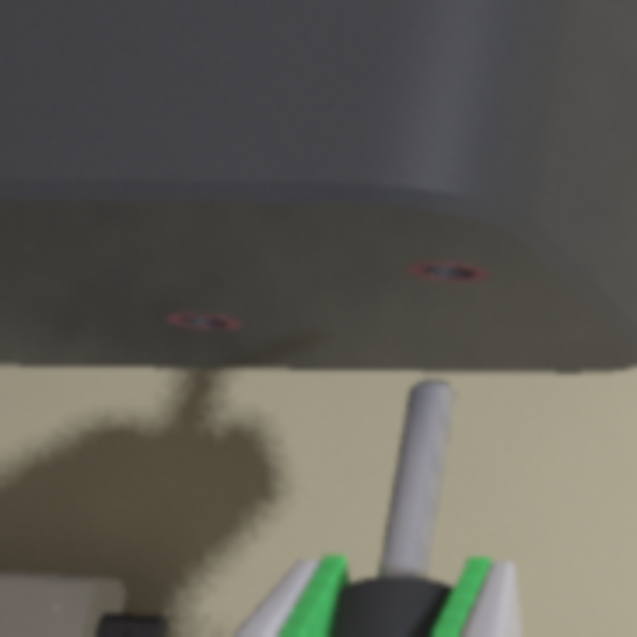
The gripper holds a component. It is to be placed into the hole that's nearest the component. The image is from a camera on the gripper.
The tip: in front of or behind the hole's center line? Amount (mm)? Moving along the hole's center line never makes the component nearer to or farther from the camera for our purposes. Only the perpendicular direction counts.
Behind, 0.9 mm
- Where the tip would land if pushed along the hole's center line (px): (452, 274)
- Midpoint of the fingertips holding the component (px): (414, 595)
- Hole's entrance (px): (449, 271)
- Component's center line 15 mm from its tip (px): (405, 558)
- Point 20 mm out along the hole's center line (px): (409, 506)
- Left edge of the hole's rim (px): (421, 269)
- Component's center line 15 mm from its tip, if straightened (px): (403, 568)
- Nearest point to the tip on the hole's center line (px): (430, 384)
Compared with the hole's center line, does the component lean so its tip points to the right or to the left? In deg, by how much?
0°
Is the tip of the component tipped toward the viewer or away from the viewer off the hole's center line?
Away
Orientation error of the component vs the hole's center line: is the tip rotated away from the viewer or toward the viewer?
Away
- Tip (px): (433, 386)
